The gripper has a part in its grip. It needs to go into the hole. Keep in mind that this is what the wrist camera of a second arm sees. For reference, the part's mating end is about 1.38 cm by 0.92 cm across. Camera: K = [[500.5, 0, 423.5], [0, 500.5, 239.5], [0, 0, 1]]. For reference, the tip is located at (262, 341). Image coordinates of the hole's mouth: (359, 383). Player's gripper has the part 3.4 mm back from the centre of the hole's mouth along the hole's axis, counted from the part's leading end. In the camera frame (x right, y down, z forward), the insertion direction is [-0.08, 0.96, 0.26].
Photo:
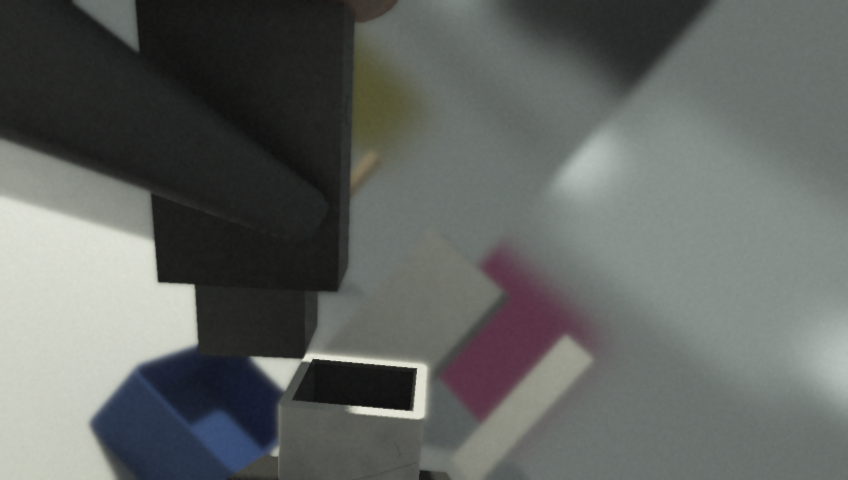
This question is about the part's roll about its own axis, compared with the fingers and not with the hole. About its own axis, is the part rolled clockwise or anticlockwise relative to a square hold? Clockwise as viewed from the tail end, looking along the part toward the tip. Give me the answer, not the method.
clockwise
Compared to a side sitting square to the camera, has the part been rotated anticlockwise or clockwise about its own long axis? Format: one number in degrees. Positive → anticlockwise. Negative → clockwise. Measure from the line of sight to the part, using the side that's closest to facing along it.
-17
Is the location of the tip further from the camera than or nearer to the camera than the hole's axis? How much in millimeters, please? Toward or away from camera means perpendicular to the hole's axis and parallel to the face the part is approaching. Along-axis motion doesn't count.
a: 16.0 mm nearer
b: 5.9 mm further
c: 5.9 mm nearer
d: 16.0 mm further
b
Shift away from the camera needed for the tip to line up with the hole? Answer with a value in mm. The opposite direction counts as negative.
-5.9
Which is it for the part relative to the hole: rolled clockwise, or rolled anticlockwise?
anticlockwise
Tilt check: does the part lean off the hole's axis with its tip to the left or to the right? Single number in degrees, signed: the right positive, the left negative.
1
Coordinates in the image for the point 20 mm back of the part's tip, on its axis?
(258, 200)
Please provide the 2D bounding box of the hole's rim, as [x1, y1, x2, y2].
[296, 360, 414, 409]
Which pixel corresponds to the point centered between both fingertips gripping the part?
(292, 201)
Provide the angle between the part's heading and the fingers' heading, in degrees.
58
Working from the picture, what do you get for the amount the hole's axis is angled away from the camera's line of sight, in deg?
59
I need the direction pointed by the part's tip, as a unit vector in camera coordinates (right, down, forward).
[-0.06, 0.96, 0.26]
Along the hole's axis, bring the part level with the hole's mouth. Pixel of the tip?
(262, 363)
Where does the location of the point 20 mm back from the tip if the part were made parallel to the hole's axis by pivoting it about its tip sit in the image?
(261, 200)
